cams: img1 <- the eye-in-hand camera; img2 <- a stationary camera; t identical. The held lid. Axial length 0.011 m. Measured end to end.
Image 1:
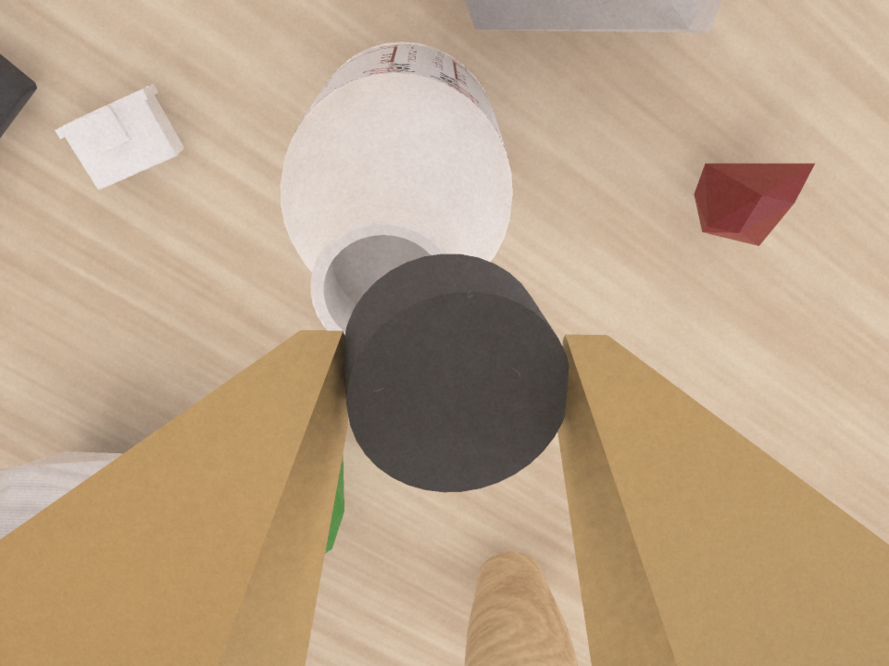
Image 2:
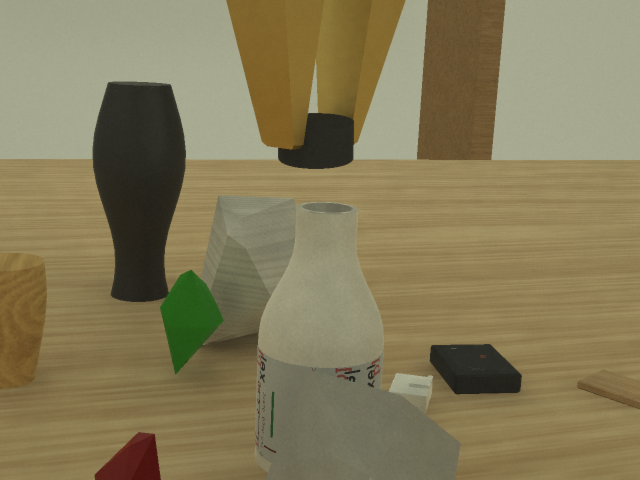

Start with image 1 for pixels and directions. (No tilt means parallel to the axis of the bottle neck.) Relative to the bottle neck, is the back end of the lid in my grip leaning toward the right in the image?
Yes

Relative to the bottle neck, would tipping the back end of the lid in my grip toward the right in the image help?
No

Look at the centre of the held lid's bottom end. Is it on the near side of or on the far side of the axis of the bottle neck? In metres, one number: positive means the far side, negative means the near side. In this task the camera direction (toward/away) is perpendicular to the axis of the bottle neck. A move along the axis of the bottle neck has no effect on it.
-0.0006

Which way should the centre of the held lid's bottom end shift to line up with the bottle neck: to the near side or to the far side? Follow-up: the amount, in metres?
Far side, 0.0006 m

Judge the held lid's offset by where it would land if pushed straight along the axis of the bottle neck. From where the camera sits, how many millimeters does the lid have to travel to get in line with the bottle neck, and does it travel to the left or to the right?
7.4 mm, to the left

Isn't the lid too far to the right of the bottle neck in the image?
Yes

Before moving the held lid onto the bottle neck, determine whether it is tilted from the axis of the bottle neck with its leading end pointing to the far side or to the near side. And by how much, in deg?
Far side, 3°

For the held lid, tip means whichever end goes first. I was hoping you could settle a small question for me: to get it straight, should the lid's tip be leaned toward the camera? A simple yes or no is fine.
Yes
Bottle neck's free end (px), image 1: [384, 292]
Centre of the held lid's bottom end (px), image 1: [444, 348]
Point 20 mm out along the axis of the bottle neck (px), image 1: [375, 368]
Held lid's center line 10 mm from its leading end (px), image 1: [458, 390]
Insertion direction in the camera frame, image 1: [-0.02, -0.45, 0.89]
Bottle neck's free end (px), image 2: [327, 207]
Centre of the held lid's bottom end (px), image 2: [315, 158]
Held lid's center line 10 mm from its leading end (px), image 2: [315, 126]
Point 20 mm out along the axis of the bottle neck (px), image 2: [330, 143]
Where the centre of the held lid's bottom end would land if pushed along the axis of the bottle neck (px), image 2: [313, 210]
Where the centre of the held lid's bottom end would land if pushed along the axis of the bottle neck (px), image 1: [442, 291]
